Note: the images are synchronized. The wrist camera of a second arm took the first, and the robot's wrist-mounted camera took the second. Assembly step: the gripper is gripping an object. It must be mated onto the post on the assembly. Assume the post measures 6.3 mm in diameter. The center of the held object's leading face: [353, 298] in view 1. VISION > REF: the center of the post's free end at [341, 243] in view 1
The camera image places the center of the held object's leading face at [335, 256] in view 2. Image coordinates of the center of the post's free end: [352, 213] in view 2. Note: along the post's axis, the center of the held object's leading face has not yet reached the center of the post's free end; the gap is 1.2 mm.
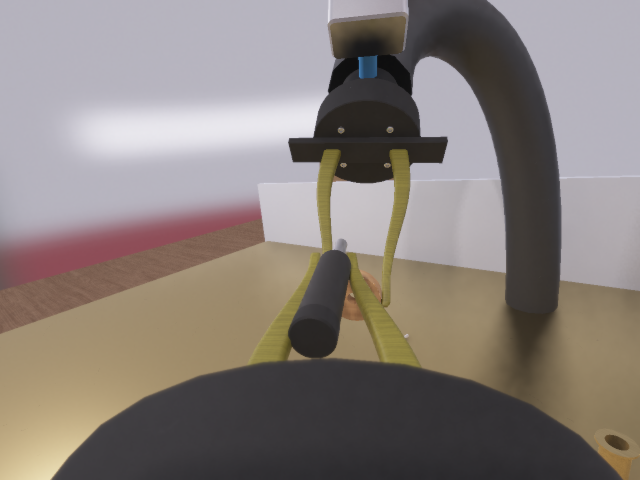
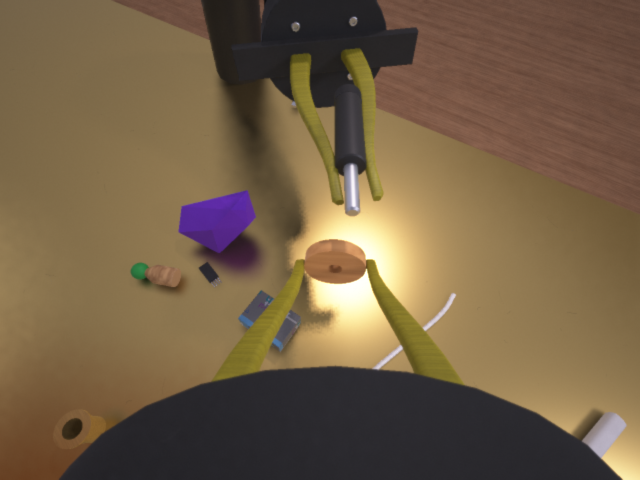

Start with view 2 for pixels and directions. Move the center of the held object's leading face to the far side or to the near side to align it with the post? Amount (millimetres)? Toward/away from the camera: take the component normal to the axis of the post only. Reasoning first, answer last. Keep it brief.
View 2: leading end at [335, 256], post at [352, 213]
View 1: leading end at [353, 298], post at [341, 243]
Let g be the gap along the axis, d the offset away from view 2's camera, and s the offset to the right in view 2
s ≈ -7.8 mm
In view 2 it looks 20.3 mm out along the axis: 0.78 g + 0.62 d + 0.02 s = 20.3
In view 1 it looks -26.2 mm out along the axis: 0.36 g - 0.91 d - 0.22 s = -26.2
Solving: g = 1.4 mm, d = 31.2 mm
Final answer: near side, 31.2 mm
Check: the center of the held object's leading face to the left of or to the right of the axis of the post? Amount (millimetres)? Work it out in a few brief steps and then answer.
Leading end at [335, 256], post at [352, 213]
Gap along the axis ≈ 1.2 mm
Pushed straight on, it lands at [335, 254]
Its miss has a component of 17.7 px left
Scale that way ≈ 2.28 px/mm
Offset = 17.7 / 2.28 = 7.8 mm
Final answer: left, 7.8 mm
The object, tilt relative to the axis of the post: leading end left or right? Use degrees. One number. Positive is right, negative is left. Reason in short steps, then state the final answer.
Leading end at [335, 256]
10 mm back along its center line: [334, 274]
If it were straight, that would be at [335, 275]
The difference has a component of 1.3 px left
At about 2.18 px/mm, that's 1.3 / 2.18 = 0.6 mm
Its tail end leans asin(0.6 / 10) = 3° that way, so its leading end points right
Final answer: +3
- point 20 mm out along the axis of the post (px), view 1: [345, 231]
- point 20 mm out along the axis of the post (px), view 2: [354, 256]
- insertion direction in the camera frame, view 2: [0.02, -0.83, 0.56]
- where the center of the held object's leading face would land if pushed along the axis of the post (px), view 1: [353, 299]
